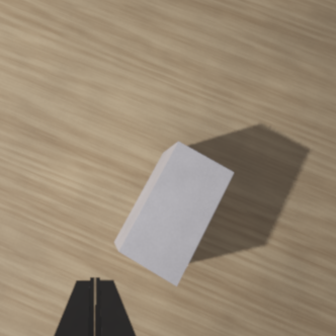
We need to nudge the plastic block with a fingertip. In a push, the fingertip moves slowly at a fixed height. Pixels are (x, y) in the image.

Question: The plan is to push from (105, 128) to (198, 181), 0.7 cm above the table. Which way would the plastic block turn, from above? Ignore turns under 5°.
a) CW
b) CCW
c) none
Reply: a
